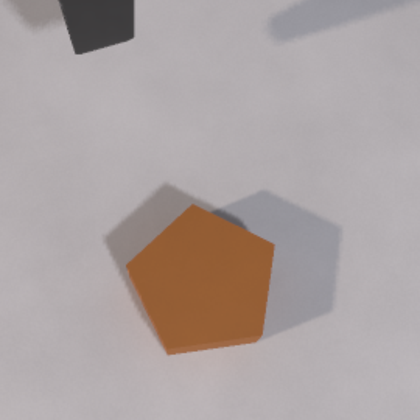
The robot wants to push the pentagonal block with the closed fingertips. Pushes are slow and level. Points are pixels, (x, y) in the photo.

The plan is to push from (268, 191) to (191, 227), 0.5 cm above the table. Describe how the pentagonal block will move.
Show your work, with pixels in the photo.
In the photo, it goes mostly left.
The center of mass is at (203, 284).
The push's line passes above the center of mass.
Pushing left, above the center of mass, turns it counterclockwise.
Answer: It slides, and turns counterclockwise by about 30° (seen from above).
